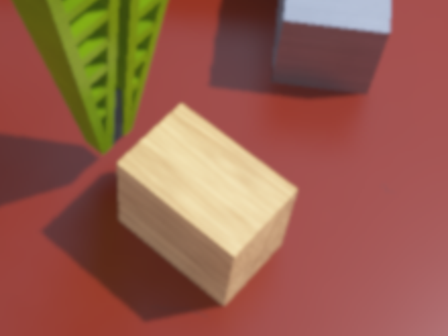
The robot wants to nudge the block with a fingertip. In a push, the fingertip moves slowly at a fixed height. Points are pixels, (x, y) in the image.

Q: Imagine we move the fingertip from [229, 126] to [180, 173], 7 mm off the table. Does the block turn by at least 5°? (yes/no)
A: yes
